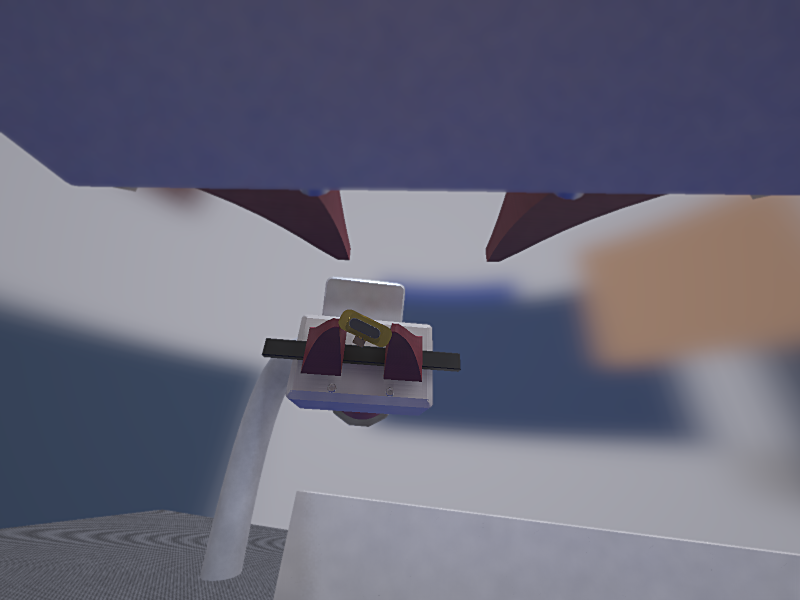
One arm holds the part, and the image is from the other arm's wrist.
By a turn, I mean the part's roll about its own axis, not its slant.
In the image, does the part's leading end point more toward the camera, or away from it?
toward

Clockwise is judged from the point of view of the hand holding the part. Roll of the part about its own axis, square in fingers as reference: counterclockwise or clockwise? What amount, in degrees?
counterclockwise, 21 deg

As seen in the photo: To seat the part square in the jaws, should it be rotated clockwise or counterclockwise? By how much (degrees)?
counterclockwise, 21 deg

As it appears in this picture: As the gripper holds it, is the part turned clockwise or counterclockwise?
clockwise
